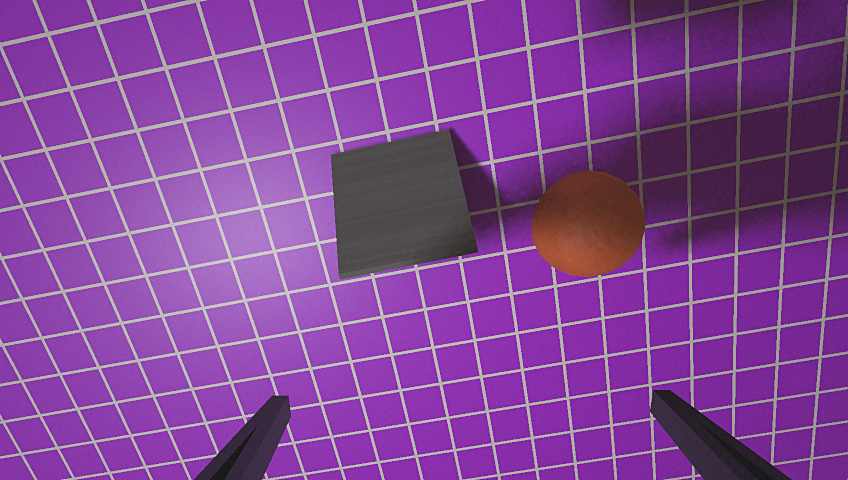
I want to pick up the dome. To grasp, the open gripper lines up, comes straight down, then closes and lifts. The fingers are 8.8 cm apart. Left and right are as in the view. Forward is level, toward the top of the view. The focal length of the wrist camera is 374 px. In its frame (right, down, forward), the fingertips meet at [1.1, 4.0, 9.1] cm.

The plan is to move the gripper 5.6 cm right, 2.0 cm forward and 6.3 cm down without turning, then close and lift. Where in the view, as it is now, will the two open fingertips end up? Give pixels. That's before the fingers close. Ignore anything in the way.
[484, 252] and [709, 248]

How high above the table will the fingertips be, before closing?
1.5 cm

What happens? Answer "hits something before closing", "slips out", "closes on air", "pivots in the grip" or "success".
slips out
